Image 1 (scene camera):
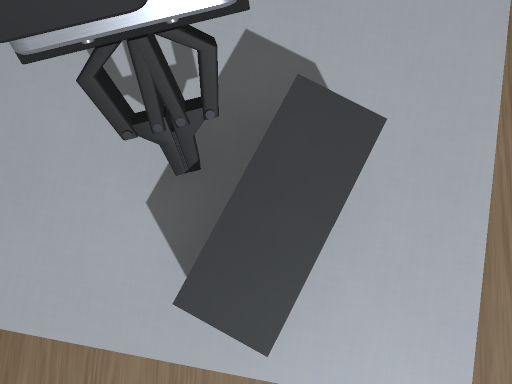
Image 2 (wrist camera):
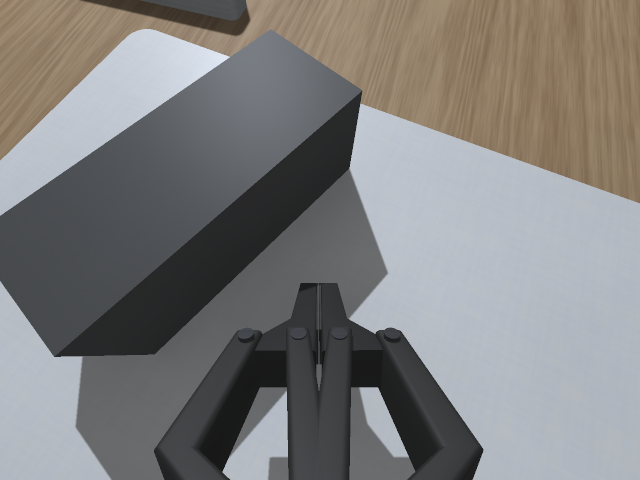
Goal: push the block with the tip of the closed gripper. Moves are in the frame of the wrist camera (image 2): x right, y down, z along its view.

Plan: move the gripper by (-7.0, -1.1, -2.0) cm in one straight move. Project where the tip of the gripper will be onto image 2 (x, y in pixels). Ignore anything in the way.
(107, 278)

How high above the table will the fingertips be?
3.3 cm

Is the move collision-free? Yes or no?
No
